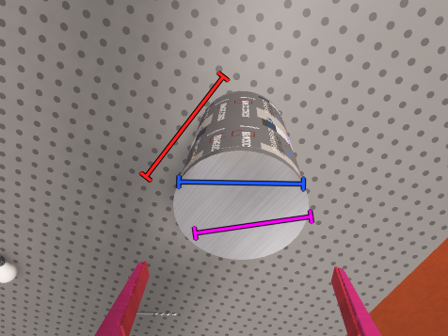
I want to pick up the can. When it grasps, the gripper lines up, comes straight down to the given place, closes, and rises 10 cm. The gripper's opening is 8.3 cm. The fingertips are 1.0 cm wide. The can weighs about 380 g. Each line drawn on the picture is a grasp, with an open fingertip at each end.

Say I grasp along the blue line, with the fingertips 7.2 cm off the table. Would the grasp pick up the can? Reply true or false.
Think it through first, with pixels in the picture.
Open fingertips: (178, 181) and (303, 184)
Way in: clear.
The fingers overlap it by 3.8 cm from their tips.
Width at the pads: 7.3 cm
Once gripped, the pads press on it head-on.
Weight: about 380 g
Center of mass: (241, 163), 0.5 cm horizontally from the middle of where it's gripped
The pads can hold that.
Answer: true
